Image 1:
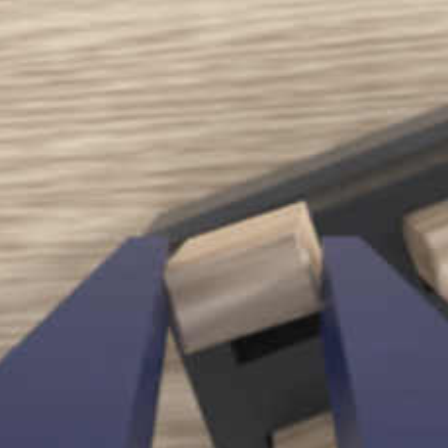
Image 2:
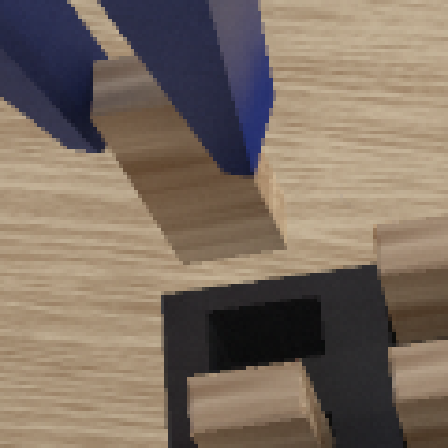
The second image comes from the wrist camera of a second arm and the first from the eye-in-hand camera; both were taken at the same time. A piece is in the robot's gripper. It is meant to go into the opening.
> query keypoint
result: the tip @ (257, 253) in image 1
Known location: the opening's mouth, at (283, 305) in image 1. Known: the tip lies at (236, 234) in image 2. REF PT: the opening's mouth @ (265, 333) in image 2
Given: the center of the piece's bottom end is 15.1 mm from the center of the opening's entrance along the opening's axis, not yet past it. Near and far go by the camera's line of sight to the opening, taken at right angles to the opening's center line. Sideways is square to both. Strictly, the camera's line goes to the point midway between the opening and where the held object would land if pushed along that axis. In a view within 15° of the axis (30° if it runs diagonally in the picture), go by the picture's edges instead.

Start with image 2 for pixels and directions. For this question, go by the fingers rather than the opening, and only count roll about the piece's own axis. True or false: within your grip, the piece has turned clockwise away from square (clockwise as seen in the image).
False
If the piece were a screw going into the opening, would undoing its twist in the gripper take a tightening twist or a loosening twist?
It would take a tightening twist of 19 degrees.
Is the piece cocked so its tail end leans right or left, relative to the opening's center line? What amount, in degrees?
left, 4°
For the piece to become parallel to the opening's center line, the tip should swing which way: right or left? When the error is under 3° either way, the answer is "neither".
left
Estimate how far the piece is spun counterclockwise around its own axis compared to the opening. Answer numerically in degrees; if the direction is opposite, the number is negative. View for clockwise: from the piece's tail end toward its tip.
-2
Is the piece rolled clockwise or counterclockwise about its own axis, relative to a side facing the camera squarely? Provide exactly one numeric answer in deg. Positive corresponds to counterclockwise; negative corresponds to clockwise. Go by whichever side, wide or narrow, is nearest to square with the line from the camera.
-22
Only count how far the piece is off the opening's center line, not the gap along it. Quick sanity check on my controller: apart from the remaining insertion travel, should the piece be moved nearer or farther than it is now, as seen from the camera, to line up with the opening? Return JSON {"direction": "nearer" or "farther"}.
{"direction": "nearer"}
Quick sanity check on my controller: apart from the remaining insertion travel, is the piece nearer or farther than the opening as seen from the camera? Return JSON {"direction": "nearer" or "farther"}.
{"direction": "farther"}
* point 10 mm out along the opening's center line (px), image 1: (285, 314)
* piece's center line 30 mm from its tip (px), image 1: (245, 281)
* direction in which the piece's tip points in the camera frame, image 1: [0.07, 0.03, 1.00]
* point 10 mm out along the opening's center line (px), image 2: (251, 302)
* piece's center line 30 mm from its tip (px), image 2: (171, 116)
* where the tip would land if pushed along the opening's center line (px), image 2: (257, 284)
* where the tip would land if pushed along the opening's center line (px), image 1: (256, 243)
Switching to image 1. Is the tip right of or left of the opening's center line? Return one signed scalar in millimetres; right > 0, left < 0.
-5
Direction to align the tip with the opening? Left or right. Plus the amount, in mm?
right, 5 mm
